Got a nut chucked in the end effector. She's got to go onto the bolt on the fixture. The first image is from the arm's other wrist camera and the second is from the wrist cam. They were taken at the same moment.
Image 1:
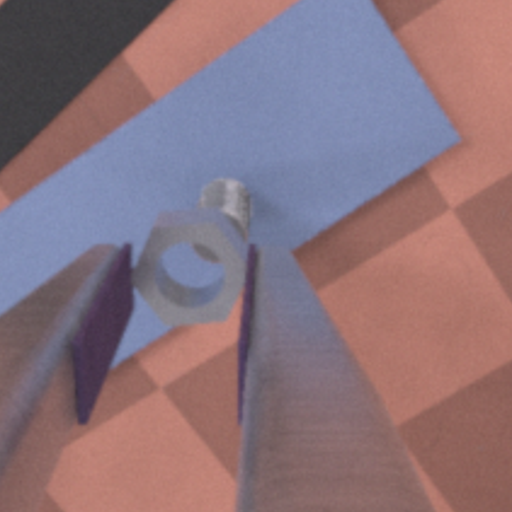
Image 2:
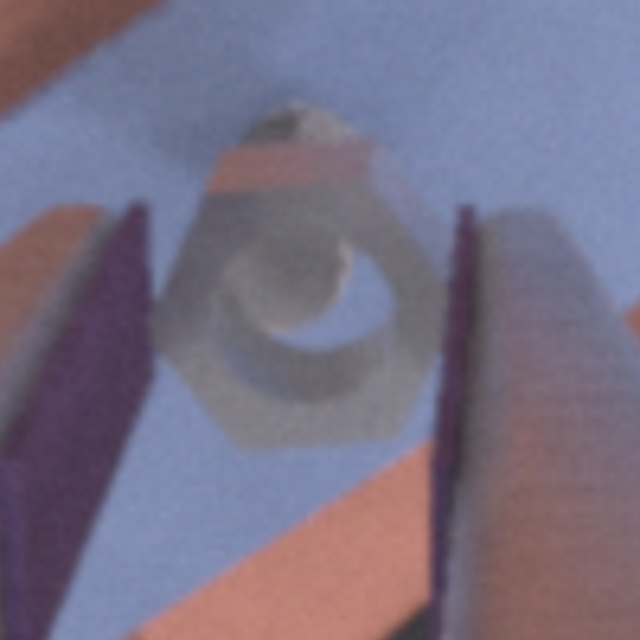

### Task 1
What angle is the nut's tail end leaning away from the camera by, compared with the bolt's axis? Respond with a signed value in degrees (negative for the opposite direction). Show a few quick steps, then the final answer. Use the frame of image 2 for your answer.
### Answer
If it were straight, the nut would be seen about 21° from end-on
It's seen about 21° from end-on
Its tail end leans 21 - 21 = 0°
Final answer: 0
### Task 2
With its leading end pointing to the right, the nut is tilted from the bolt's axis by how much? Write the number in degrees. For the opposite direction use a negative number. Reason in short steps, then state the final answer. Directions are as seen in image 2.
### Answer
Leading end at [316, 267]
10 mm back along its center line: [302, 317]
If it were straight, that would be at [303, 316]
The difference has a component of 0.1 px to the left
At about 14.6 px/mm, that's 0.1 / 14.6 = 0.0 mm
Its tail end leans asin(0.0 / 10) = 0° that way
Final answer: 0
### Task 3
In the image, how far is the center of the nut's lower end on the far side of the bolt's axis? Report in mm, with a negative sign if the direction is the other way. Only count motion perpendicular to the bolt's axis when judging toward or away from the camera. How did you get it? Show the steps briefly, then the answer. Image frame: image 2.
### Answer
Image 2: leading end at [316, 267], bolt at [272, 263]
Image 1: leading end at [195, 256], bolt at [217, 236]
Let g be the gap along the axis, d the offset away from image 2's camera, and s the offset to the right in image 2
s ≈ 3.2 mm
In image 2 it looks -0.7 mm out along the axis: 0.35 g + 0.93 d - 0.02 s = -0.7
In image 1 it looks 4.7 mm out along the axis: 0.33 g - 0.94 d - 0.06 s = 4.7
Solving: g = 6.2 mm, d = -3.0 mm
Final answer: -3.0
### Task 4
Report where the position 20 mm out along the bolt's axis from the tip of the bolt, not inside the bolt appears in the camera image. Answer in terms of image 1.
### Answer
[209, 273]
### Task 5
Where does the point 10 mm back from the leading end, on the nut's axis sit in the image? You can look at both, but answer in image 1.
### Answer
[189, 275]
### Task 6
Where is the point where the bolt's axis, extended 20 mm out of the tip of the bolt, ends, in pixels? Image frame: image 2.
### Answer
[240, 363]
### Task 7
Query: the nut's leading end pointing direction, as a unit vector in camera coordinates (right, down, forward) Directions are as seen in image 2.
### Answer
[-0.01, -0.30, 0.95]
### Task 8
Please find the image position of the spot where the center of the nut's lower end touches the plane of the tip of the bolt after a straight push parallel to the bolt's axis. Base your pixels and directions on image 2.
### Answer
[323, 239]
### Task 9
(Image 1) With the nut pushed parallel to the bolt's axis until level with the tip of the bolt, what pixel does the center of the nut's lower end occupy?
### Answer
[198, 246]
